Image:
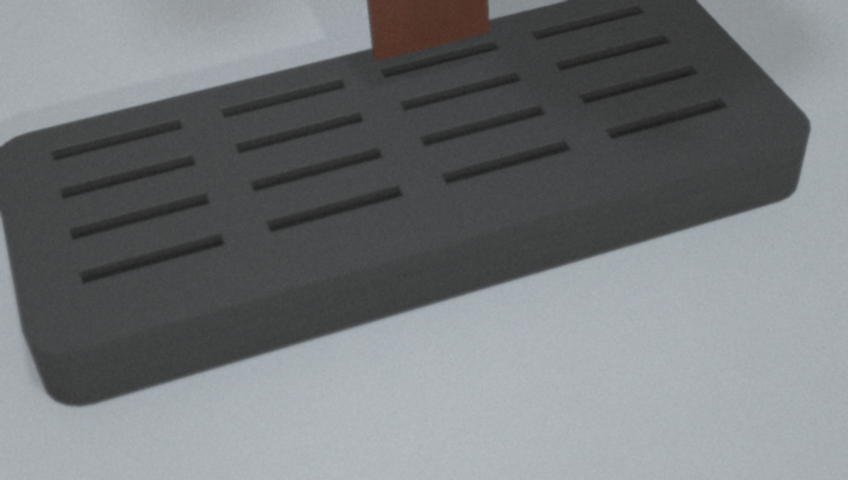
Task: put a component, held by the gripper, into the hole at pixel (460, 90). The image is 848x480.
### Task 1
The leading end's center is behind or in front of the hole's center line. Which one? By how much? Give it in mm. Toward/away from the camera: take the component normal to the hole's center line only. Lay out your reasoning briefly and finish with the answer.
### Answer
Leading end at (431, 44), hole at (460, 90)
Gap along the axis ≈ 8.1 mm
Pushed straight in, it lands at (433, 77)
Its miss has a component of 13.6 px away from the viewer
Scale that way ≈ 3.02 px/mm
Offset = 13.6 / 3.02 = 4.5 mm
Answer: 4.5 mm behind
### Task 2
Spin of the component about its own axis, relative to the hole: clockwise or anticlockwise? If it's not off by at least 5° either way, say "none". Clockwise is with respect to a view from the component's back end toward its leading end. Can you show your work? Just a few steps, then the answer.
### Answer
Across its leading end, its midline runs from (374, 59) to (487, 30)
Matched to the hole, that would run from (374, 59) to (487, 30)
So it's rolled about 0°
Answer: none
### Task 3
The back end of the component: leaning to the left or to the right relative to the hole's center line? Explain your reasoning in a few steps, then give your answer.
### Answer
Leading end at (431, 44)
10 mm back along its center line: (428, 0)
If it were straight, that would be at (429, 2)
The difference has a component of 1.5 px to the left
At about 5.18 px/mm, that's 1.5 / 5.18 = 0.3 mm
Its back end leans asin(0.3 / 10) = 2° that way, so its leading end points to the right
Answer: left
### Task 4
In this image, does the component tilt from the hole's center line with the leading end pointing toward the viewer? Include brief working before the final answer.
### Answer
Leading end at (431, 44)
10 mm back along its center line: (428, 0)
If it were straight, that would be at (429, 2)
The difference has a component of 1.6 px away from the viewer
At about 2.9 px/mm, that's 1.6 / 2.9 = 0.6 mm
Its back end leans asin(0.6 / 10) = 3° that way, so its leading end points toward the viewer
Answer: yes
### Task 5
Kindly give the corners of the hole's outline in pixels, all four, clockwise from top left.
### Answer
(399, 100), (515, 71), (521, 79), (404, 110)
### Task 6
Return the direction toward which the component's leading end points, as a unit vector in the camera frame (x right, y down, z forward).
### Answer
[0.07, 0.75, 0.66]
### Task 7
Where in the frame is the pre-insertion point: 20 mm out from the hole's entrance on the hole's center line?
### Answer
(458, 5)
